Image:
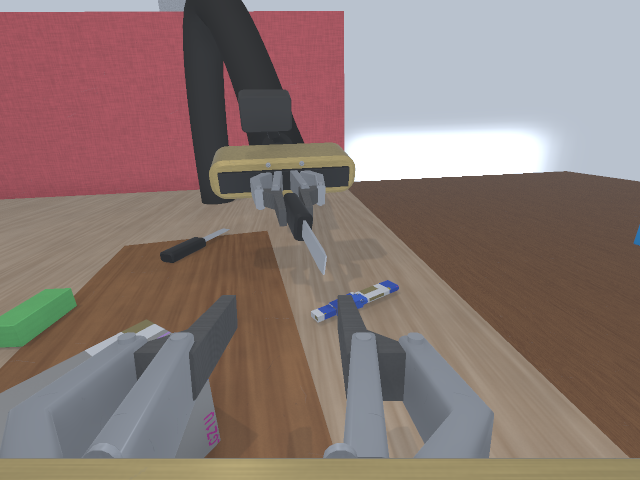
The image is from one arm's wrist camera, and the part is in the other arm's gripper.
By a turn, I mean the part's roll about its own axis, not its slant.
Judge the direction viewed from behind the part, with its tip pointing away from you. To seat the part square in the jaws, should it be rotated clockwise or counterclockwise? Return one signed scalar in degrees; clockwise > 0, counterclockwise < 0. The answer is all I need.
+7
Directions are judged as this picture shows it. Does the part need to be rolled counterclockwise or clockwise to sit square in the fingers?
Counterclockwise
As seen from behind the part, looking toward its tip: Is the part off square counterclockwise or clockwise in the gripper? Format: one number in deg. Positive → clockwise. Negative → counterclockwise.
-7
